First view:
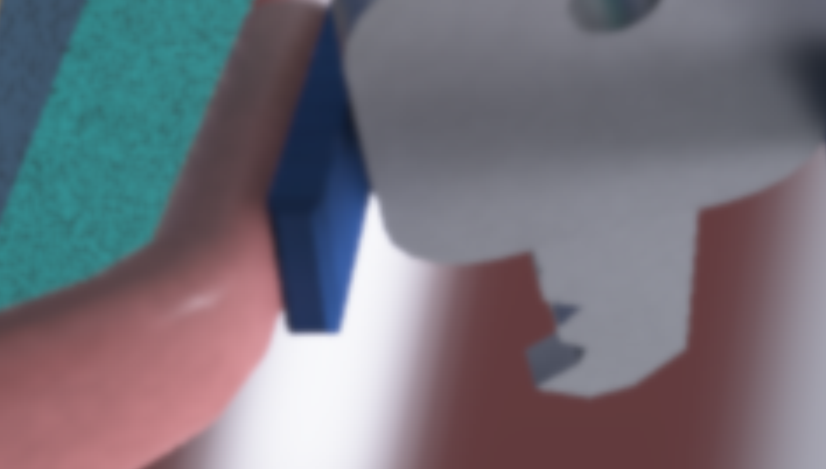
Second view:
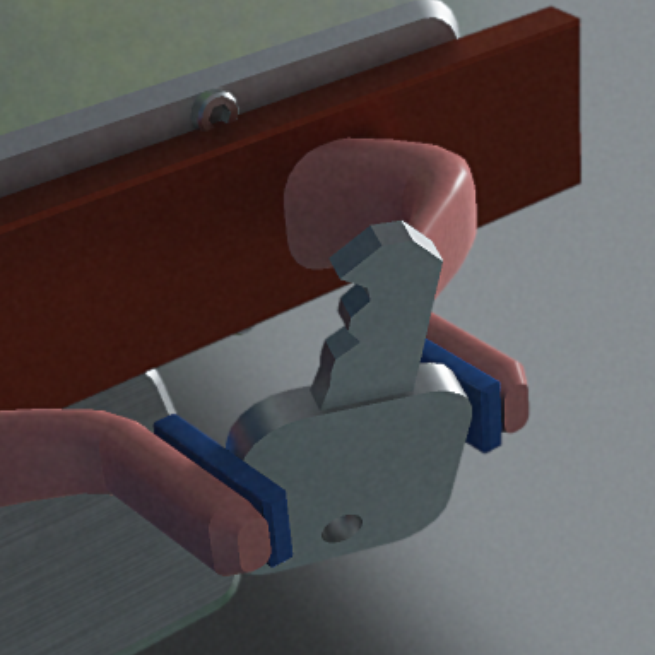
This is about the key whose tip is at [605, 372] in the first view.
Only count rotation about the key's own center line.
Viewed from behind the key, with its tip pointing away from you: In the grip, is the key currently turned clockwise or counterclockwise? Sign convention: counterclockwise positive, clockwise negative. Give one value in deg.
16
